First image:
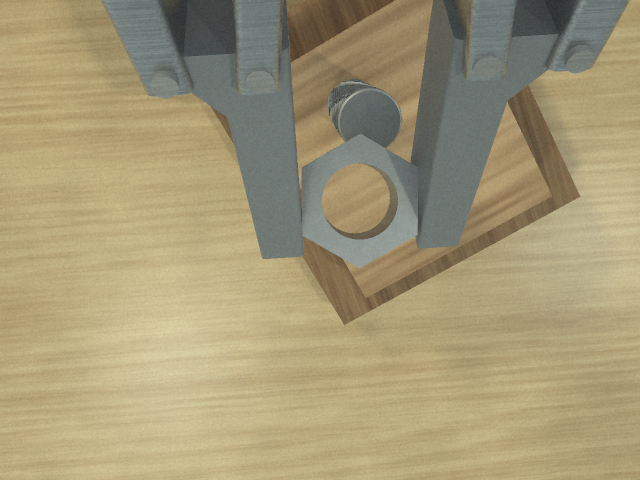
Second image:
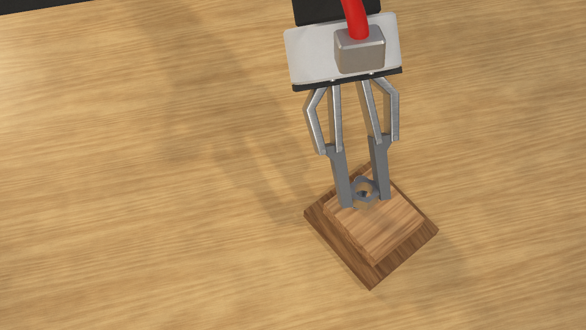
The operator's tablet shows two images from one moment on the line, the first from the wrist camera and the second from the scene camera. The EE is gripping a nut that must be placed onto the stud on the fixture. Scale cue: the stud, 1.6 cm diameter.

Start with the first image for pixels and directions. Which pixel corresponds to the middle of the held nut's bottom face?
x=354, y=198
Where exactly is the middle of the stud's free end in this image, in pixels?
x=370, y=121
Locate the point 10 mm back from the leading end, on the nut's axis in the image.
x=358, y=200
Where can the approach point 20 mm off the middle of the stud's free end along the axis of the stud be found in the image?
x=380, y=131
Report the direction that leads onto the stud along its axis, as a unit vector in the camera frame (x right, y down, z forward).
[-0.04, -0.28, 0.96]
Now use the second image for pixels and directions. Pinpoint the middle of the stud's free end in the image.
x=362, y=182
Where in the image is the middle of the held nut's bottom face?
x=362, y=197
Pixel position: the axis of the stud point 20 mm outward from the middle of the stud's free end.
x=364, y=172
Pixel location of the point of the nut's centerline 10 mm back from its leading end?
x=363, y=191
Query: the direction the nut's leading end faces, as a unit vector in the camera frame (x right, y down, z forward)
[0.03, 0.60, 0.80]
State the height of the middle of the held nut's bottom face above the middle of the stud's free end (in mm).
4.0 mm
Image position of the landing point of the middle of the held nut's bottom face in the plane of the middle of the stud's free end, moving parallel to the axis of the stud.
x=362, y=199
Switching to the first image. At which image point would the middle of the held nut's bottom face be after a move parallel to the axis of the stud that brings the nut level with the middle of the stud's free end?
x=353, y=194
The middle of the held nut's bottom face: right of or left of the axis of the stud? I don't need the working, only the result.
Left
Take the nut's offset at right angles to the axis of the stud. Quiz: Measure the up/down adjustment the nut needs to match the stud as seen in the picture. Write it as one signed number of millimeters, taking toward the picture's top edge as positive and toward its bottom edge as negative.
+17.9 mm
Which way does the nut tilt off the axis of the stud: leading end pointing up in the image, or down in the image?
Down
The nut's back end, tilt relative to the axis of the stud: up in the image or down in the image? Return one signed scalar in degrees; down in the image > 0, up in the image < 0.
-9
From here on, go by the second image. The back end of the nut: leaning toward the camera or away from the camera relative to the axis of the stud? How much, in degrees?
Away, 8°
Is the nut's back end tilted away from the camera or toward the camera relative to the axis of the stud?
Away
